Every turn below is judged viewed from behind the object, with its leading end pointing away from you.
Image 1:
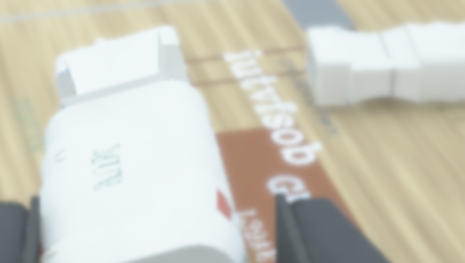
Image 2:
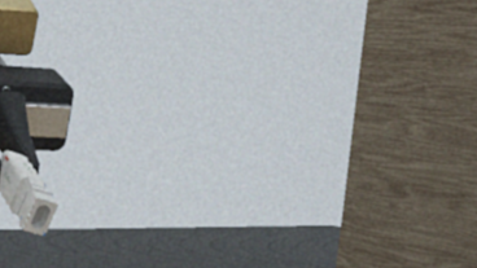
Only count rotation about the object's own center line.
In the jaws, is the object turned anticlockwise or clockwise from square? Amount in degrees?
Anticlockwise, 14.8°
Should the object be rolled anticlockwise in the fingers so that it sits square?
No
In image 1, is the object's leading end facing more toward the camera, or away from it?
Away
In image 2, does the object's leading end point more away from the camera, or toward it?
Toward
